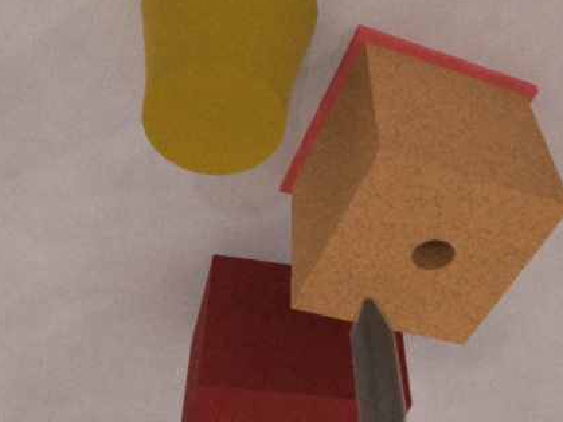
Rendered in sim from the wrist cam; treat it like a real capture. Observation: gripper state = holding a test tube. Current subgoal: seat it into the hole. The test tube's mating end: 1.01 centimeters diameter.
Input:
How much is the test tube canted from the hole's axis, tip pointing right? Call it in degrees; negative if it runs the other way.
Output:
-1
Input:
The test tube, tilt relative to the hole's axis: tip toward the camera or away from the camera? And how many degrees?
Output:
toward, 3°
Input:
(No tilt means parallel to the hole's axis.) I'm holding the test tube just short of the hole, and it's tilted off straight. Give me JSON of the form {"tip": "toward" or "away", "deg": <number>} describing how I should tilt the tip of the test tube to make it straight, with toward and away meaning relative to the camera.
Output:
{"tip": "away", "deg": 3}
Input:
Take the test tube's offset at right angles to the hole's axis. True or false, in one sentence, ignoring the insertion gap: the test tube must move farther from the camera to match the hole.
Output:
False, it must not move farther from the camera.
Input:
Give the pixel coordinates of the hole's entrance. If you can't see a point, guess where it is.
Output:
(433, 256)
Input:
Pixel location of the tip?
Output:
(367, 298)
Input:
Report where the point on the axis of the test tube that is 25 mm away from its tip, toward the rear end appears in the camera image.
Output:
(380, 395)
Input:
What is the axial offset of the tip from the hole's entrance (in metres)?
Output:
0.0088 m
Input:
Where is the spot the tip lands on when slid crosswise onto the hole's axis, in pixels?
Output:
(438, 284)
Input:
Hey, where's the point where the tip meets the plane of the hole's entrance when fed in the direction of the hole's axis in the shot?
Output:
(365, 270)
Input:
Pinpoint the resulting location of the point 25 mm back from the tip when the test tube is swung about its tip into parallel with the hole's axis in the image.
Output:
(376, 392)
